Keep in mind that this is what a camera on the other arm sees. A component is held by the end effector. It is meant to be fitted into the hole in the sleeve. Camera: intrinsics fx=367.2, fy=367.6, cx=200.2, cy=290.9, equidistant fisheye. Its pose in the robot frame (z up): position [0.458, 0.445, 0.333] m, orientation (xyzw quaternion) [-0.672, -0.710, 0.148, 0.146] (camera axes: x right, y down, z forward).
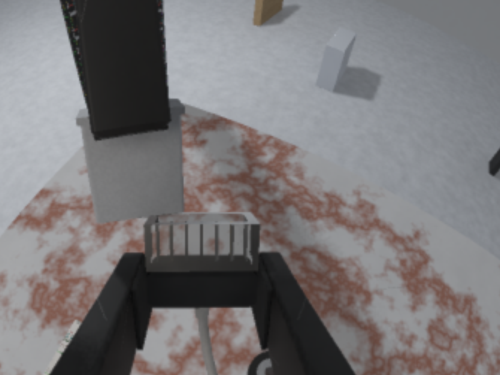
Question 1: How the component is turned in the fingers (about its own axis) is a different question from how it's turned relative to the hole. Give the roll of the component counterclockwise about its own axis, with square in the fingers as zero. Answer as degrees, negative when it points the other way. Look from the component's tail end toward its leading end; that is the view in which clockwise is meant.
-1

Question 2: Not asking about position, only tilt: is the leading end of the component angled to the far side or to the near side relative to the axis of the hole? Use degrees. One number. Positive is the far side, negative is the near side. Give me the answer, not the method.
18

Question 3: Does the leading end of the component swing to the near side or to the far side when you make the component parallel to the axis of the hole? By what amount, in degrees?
18° to the near side

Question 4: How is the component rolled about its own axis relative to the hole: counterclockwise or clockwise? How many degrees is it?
11° counterclockwise

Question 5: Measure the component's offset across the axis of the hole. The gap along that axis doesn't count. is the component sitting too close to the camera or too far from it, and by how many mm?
too far from the camera, 3.0 mm

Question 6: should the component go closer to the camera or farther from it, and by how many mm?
closer to the camera, 3.0 mm

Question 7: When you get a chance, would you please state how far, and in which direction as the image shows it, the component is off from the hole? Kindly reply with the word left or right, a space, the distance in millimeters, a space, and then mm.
left 17.1 mm

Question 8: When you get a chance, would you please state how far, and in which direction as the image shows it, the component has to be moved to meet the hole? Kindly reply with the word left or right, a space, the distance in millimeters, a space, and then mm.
right 17.1 mm

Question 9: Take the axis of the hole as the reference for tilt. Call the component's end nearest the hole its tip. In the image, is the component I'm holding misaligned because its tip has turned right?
Yes

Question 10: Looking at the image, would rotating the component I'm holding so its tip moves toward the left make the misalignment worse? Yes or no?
No

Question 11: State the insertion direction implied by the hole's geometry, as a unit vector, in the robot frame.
[0.68, 0.05, -0.73]

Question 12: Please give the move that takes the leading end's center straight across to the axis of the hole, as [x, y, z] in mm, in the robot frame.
[0.2, 17.3, 1.3]

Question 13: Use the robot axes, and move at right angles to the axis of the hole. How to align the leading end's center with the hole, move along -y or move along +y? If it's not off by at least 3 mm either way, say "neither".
+y

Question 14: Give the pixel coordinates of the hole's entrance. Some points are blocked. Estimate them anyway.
(201, 217)

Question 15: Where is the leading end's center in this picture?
(139, 209)

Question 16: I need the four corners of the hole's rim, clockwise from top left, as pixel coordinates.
(158, 214), (243, 213), (248, 222), (154, 222)

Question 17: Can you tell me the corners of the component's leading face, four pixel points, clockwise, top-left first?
(97, 206), (178, 196), (185, 212), (96, 224)

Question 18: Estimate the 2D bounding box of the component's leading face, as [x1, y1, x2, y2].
[96, 196, 185, 224]

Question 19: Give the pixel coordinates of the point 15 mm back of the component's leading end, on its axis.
(134, 158)

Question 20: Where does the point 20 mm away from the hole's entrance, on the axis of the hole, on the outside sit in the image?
(201, 144)

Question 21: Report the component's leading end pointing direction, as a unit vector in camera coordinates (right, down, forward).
[0.01, 0.76, 0.65]

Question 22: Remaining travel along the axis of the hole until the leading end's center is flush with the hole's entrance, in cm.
0.24 cm

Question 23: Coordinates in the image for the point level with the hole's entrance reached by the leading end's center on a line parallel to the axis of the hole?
(139, 217)

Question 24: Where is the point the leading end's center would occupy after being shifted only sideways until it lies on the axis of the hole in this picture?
(201, 209)

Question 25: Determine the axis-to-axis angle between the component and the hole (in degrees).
18
